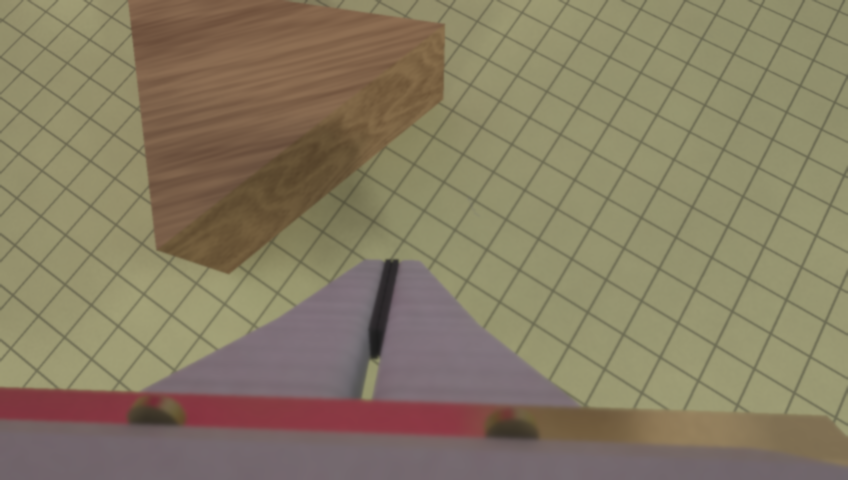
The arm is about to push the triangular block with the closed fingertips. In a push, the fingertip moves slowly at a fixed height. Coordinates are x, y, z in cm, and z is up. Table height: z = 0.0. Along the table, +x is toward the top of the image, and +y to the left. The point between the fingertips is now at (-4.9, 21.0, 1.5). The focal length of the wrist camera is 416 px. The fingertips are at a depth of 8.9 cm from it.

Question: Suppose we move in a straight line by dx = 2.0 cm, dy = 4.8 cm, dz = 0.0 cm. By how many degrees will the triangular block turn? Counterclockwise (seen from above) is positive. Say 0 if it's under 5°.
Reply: -29
